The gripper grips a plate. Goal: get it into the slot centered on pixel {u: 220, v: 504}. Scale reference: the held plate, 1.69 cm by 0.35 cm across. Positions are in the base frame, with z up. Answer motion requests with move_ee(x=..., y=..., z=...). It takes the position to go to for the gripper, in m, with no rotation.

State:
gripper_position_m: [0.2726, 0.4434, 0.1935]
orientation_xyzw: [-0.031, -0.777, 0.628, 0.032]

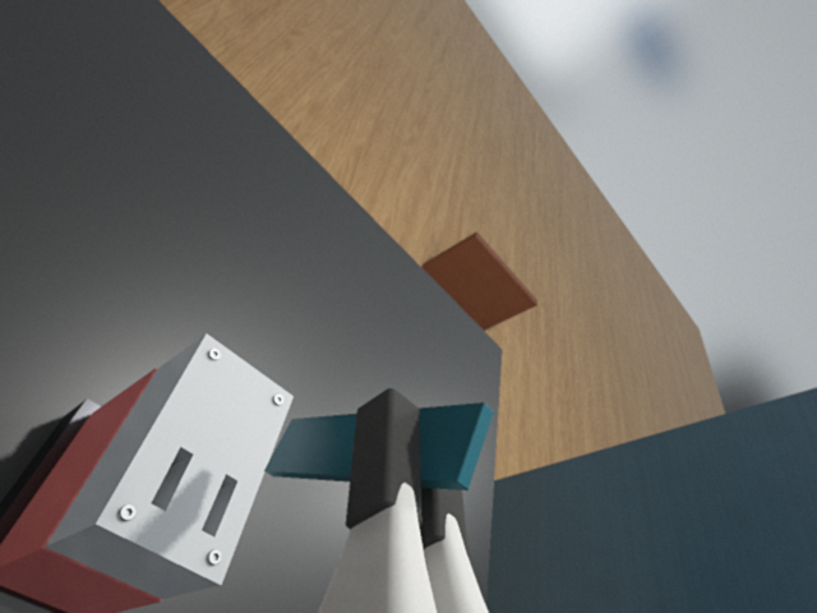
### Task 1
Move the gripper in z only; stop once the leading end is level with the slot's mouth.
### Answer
move_ee(x=0.2726, y=0.4434, z=0.1701)
